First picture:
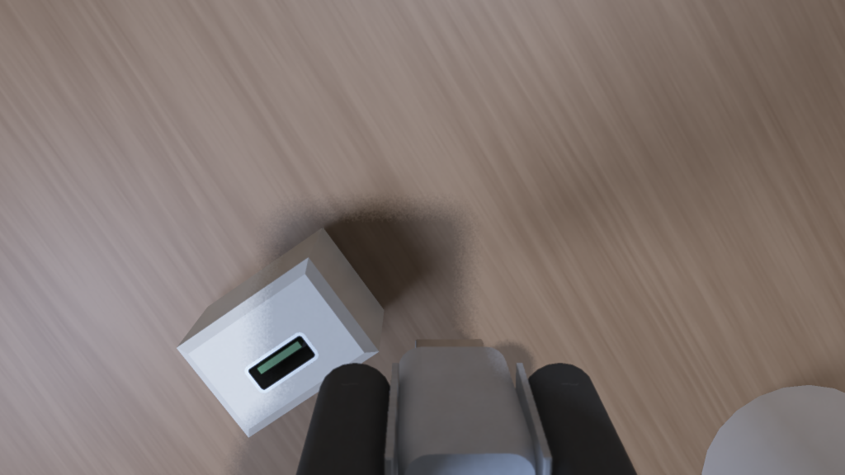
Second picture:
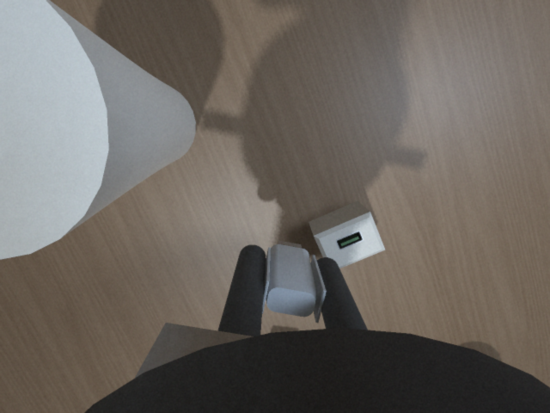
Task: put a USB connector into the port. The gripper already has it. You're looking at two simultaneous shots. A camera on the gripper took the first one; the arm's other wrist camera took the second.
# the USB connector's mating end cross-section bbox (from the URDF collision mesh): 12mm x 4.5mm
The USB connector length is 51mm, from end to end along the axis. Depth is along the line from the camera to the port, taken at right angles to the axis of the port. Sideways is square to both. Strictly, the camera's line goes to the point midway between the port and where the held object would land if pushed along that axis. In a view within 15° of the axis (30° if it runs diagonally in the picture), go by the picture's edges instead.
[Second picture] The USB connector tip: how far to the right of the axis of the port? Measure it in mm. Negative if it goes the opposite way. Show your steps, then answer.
Tip at (288, 246), port at (349, 240)
Gap along the axis ≈ 8.9 mm
Pushed straight in, it lands at (287, 240)
Its miss has a component of 57.8 px to the left
Scale that way ≈ 1.95 px/mm
Offset = 57.8 / 1.95 = 29.6 mm
Answer: -29.6
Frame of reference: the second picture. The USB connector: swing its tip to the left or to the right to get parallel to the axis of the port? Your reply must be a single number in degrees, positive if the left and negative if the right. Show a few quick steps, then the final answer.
Tip at (288, 246)
50 mm back along its center line: (291, 301)
If it were straight, that would be at (294, 299)
The difference has a component of 3.9 px to the left
At about 2.93 px/mm, that's 3.9 / 2.93 = 1.3 mm
Its back end leans asin(1.3 / 50) = 1° that way, so its tip points to the right
Answer: +1
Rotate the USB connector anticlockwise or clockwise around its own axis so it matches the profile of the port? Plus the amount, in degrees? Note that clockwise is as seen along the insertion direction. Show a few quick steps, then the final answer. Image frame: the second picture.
Across its tip, its midline runs from (276, 244) to (300, 248)
Matched to the port, that would run from (277, 251) to (299, 241)
So it's rolled about 35° clockwise
Answer: Anticlockwise, 35 degrees
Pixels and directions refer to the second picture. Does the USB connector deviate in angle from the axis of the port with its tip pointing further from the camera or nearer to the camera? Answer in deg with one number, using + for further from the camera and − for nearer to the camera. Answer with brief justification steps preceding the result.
If it were straight, the USB connector would be seen about 21° from end-on
It's seen about 22° from end-on
Its back end leans 22 - 21 = 1° further from the camera, so its tip points nearer to the camera
Answer: -1
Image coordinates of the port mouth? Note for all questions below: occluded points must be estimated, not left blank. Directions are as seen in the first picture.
(281, 362)
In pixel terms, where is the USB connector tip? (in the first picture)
(448, 350)
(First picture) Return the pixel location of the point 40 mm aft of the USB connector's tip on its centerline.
(463, 450)
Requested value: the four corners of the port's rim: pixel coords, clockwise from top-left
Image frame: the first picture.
(246, 370), (300, 334), (316, 355), (263, 391)
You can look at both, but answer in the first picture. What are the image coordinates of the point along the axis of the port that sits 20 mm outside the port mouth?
(263, 406)
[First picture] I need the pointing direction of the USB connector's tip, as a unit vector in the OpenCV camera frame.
[-0.02, -0.21, 0.98]
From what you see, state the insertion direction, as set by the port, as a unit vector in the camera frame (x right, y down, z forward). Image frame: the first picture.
[0.00, -0.24, 0.97]
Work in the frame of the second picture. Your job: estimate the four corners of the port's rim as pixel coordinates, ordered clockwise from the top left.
(336, 240), (359, 231), (362, 239), (339, 249)
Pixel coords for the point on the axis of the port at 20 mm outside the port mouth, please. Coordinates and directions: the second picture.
(359, 255)
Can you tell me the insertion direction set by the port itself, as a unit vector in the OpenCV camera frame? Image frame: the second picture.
[0.00, -0.24, 0.97]
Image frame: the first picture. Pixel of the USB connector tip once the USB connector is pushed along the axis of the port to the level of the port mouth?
(447, 334)
